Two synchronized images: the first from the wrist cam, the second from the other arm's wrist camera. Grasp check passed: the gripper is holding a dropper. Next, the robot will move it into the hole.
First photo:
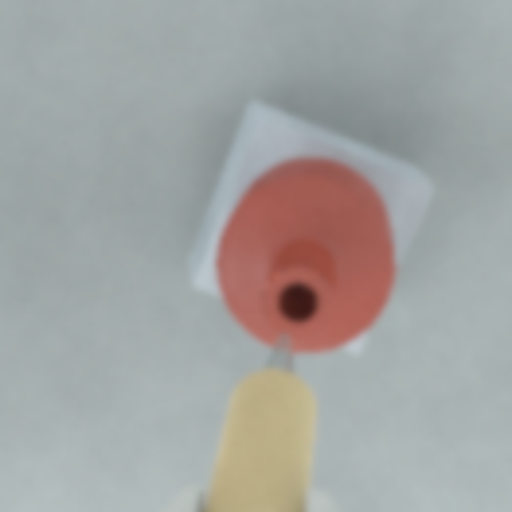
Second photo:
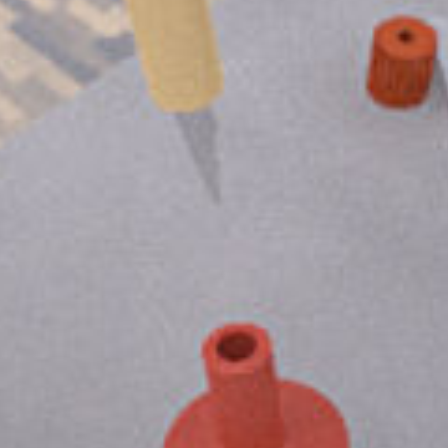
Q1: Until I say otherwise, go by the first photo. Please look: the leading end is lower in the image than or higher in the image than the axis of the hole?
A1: higher
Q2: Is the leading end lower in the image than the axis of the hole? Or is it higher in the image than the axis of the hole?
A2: higher
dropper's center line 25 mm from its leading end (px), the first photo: [275, 396]
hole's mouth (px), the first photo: [297, 302]
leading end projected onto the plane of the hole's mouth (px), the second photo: [240, 335]
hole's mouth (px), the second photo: [236, 346]
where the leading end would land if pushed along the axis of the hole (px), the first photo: [296, 287]
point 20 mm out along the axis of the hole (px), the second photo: [223, 276]
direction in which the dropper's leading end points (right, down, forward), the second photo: [0.17, 0.63, 0.76]
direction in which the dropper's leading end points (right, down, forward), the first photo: [0.05, -0.49, 0.87]
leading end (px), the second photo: [216, 201]
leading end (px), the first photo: [285, 337]
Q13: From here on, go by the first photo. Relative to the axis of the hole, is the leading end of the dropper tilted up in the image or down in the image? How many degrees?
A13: 5.9 degrees up
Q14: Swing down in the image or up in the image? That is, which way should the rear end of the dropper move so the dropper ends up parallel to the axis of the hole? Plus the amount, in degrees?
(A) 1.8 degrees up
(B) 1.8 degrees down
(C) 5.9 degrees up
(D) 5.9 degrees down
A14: C
